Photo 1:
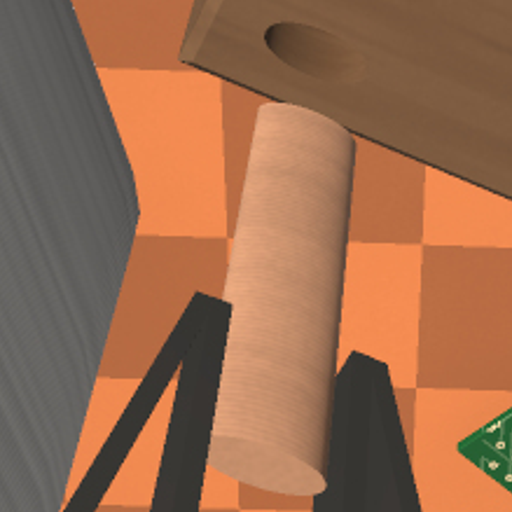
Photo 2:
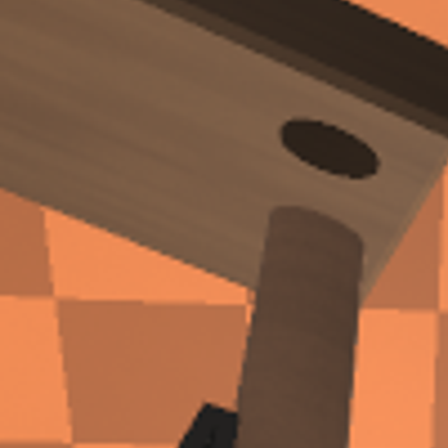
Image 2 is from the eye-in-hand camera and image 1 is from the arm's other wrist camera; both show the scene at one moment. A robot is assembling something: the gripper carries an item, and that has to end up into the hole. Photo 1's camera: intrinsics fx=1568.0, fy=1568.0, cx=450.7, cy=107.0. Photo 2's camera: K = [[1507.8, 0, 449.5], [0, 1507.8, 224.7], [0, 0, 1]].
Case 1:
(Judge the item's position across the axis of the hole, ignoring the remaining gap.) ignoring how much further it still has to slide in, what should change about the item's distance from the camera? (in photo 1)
make it farther

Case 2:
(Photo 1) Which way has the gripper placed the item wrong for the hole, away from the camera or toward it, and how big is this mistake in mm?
Toward the camera, 0.6 mm.

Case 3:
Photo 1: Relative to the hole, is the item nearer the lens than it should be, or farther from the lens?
Nearer
